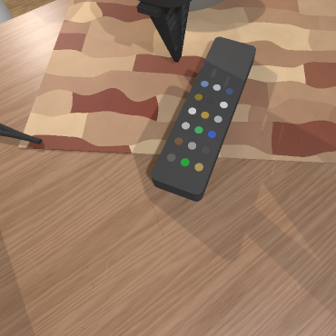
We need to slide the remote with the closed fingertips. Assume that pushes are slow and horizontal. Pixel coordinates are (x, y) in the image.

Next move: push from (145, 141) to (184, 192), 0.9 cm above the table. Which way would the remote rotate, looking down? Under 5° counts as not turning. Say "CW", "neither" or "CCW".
CCW
